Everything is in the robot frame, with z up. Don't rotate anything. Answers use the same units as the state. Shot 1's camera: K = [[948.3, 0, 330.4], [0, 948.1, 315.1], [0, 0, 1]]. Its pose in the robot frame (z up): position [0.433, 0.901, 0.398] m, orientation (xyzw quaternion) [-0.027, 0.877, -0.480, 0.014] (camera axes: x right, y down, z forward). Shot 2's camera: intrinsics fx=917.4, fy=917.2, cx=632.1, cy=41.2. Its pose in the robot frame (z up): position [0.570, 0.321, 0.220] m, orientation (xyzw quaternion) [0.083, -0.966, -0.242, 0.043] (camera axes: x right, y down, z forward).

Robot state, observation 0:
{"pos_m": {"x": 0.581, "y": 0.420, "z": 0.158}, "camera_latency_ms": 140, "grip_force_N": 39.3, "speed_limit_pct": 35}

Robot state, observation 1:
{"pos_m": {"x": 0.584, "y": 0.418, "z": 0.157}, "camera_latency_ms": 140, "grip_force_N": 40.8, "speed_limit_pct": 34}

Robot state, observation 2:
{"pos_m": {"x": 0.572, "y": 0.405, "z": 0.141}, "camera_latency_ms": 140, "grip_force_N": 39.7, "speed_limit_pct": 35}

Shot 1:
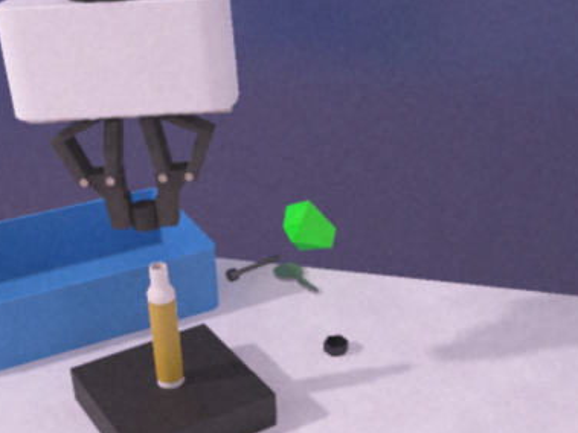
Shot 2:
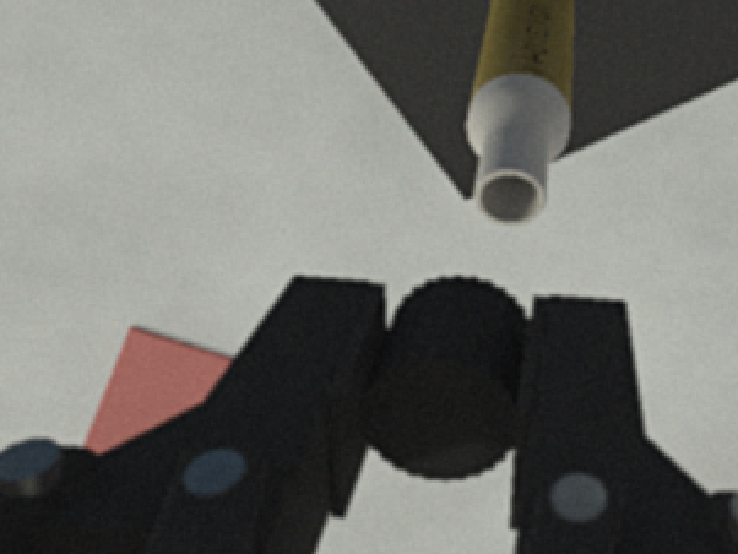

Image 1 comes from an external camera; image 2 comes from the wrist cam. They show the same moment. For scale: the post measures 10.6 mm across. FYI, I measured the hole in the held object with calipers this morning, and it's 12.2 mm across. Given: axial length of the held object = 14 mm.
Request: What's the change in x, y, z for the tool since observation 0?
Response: {"x": -0.009, "y": -0.015, "z": -0.017}

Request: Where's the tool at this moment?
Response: {"x": 0.572, "y": 0.405, "z": 0.141}
